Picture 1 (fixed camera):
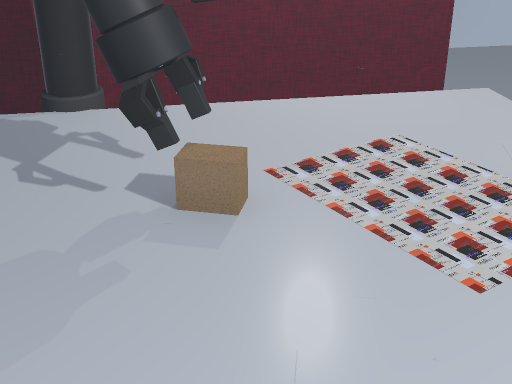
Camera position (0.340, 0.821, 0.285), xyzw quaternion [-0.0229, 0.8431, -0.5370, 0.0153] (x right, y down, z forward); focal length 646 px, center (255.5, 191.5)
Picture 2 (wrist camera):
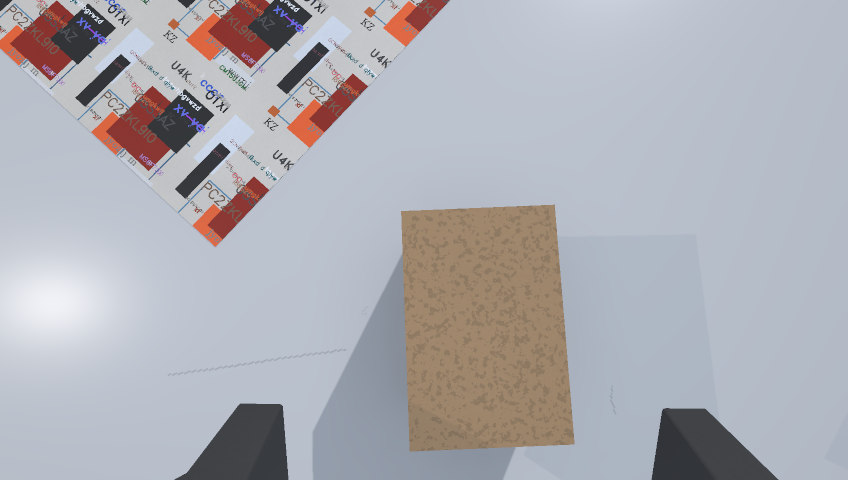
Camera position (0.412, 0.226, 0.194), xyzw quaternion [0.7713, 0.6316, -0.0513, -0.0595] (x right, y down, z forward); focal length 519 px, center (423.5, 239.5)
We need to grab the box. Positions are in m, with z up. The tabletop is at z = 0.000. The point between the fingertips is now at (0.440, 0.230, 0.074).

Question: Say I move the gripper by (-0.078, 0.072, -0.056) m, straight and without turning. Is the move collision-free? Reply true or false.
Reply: false

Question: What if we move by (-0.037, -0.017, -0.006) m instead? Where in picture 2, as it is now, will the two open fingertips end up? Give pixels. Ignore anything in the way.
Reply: (197, 298) and (533, 302)

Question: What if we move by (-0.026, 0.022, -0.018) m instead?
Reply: (370, 309) and (680, 313)
